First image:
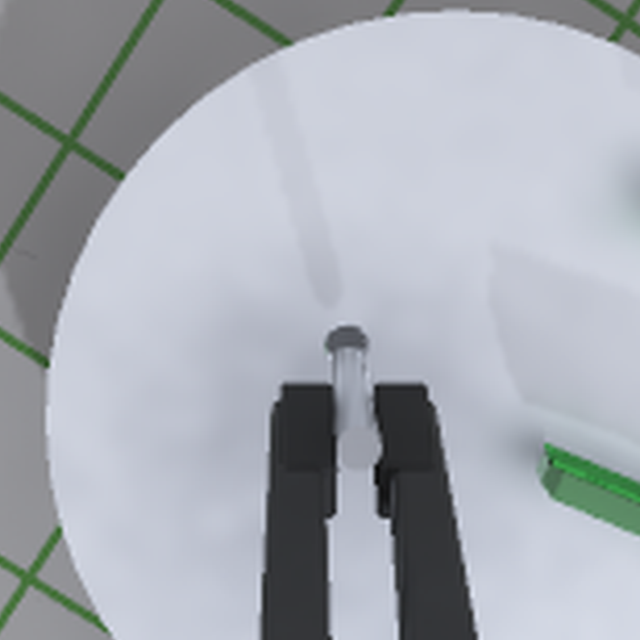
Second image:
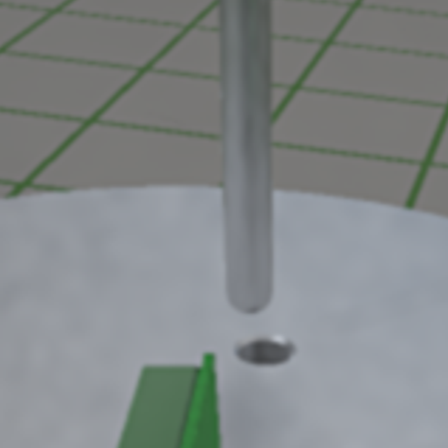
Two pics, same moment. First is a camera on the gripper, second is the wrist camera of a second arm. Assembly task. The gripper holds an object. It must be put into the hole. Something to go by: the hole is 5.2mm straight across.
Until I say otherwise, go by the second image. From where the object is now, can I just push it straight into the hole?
Not yet. Move the object 1.5 mm right and 0.5 mm away from the camera. Then guide it straight in.
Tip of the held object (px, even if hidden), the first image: (347, 360)
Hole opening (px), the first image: (346, 344)
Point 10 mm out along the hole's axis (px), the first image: (349, 353)
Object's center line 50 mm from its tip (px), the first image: (356, 427)
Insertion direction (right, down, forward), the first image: [0.01, -0.13, 0.99]
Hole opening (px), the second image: (265, 349)
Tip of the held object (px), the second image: (249, 311)
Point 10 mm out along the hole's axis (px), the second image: (267, 256)
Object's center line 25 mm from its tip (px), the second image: (245, 48)
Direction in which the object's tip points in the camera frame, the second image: [-0.04, 0.84, 0.54]
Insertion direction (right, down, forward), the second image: [-0.06, 0.84, 0.54]
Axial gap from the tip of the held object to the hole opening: 4.5 mm
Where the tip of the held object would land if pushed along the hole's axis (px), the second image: (249, 352)
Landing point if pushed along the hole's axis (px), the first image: (346, 356)
